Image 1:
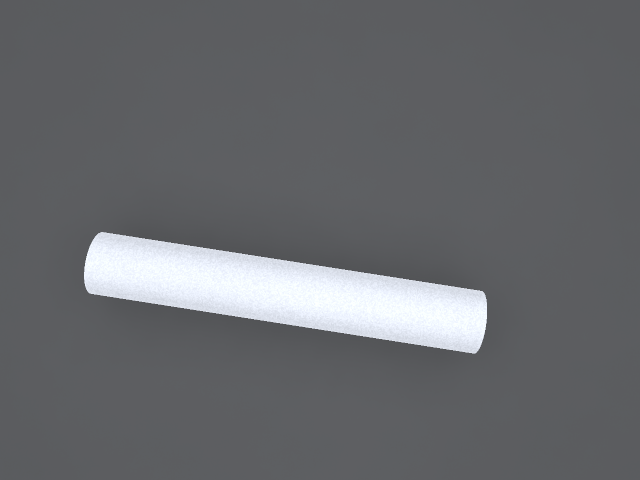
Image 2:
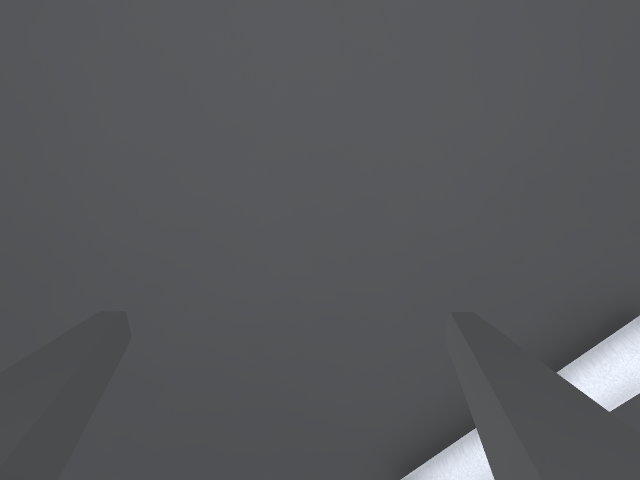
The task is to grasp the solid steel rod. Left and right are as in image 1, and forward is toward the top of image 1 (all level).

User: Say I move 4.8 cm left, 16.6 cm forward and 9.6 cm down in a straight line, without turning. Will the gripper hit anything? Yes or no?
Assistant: No
